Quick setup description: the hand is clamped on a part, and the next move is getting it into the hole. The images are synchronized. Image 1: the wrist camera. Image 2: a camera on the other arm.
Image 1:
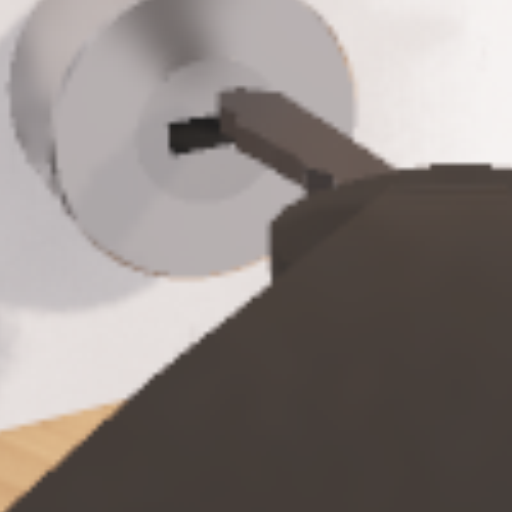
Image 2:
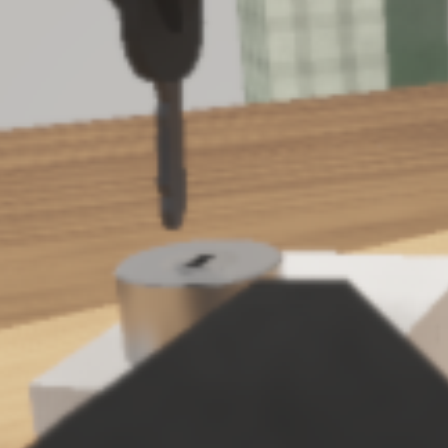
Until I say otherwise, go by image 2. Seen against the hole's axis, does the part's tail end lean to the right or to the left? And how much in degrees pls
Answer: 3° right

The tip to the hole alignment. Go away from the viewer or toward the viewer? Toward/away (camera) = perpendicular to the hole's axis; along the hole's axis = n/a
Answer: toward

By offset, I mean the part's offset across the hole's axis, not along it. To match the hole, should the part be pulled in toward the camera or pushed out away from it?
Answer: Pulled in

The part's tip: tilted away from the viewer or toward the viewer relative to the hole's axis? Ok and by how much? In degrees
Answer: 5° toward

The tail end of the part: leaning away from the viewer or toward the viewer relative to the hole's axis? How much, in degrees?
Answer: 5° away
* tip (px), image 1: [228, 102]
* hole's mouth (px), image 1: [210, 131]
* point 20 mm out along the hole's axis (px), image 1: [299, 219]
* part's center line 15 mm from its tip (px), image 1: [317, 163]
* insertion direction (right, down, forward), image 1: [-0.44, -0.32, 0.84]
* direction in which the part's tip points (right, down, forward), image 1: [-0.53, -0.31, 0.79]
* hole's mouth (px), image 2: [199, 261]
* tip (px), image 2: [172, 228]
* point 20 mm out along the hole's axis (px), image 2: [187, 133]
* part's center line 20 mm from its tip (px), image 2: [166, 98]
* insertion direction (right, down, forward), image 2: [0.06, 0.96, 0.28]
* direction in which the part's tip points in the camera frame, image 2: [0.02, 0.98, 0.19]
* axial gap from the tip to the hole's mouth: 5.1 mm
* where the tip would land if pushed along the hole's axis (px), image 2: [175, 260]
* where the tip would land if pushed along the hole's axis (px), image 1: [207, 83]

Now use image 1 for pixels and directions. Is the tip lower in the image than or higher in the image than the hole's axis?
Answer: higher
